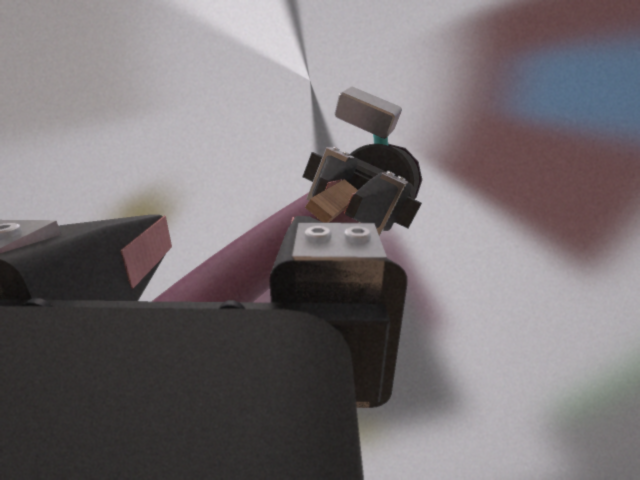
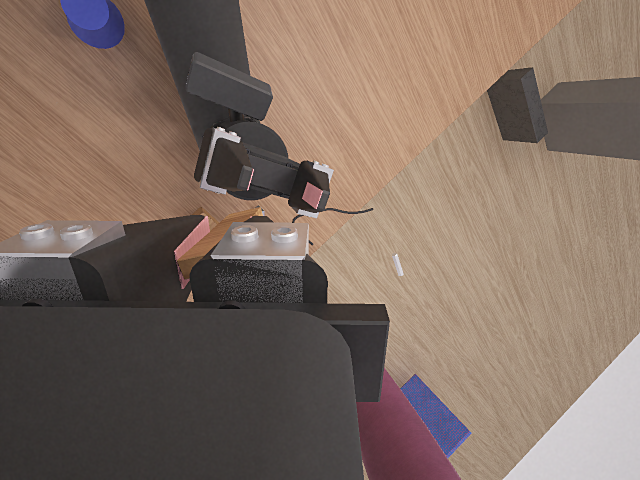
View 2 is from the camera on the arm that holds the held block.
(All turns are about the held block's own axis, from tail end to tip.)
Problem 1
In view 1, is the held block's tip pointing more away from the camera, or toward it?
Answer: toward

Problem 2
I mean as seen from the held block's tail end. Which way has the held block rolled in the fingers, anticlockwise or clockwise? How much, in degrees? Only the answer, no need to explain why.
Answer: 14° anticlockwise

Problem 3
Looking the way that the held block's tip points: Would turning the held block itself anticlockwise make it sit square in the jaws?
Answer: no

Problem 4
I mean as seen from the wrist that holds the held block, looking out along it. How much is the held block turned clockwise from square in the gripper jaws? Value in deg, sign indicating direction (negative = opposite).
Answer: -14
